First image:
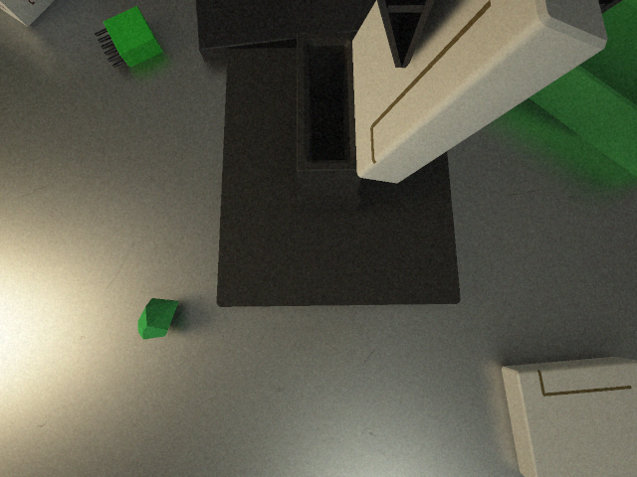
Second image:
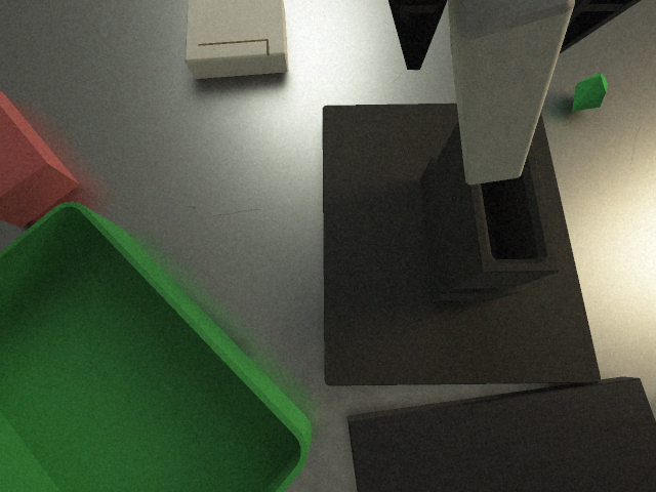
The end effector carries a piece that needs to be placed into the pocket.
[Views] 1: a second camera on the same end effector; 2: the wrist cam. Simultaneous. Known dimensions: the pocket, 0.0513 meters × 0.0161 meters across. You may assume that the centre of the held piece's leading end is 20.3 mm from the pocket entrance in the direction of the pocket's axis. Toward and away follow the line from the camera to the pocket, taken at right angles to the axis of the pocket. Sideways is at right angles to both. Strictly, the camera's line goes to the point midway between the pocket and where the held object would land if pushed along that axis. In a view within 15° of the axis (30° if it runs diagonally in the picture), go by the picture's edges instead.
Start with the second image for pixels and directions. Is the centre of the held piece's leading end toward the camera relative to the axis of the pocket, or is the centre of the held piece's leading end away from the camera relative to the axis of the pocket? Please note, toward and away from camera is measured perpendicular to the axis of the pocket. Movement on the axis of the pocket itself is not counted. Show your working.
The second image: lower end at (483, 109), pocket at (506, 189)
The first image: lower end at (374, 110), pocket at (328, 98)
Let g be the gap along the axis, d the offset away from the second image's camera, and s the offset to the right in the second image
s ≈ -22.7 mm
In the second image it looks 13.0 mm out along the axis: 0.59 g + 0.8 d + 0.11 s = 13.0
In the first image it looks -3.3 mm out along the axis: 0.55 g - 0.65 d + 0.52 s = -3.3
Solving: g = 20.5 mm, d = 4.3 mm
=> Away
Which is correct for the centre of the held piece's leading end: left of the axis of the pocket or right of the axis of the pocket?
Left
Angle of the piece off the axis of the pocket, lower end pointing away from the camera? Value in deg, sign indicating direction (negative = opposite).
16
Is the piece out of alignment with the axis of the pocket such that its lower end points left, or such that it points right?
Right
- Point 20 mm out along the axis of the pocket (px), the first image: (330, 63)
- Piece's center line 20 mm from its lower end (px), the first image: (410, 69)
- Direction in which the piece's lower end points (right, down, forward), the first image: [-0.35, 0.22, 0.91]
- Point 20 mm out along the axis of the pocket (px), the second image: (537, 159)
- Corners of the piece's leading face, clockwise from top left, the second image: (453, 52), (497, 40), (518, 176), (468, 183)
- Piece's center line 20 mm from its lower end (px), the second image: (485, 66)
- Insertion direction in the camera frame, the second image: [0.01, 0.29, 0.96]
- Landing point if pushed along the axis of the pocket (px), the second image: (460, 145)
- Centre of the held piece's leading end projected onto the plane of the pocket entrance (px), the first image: (366, 139)
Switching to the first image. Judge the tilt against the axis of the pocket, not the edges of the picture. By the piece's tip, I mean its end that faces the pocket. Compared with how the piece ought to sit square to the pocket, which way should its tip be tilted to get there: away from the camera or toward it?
Away from the camera
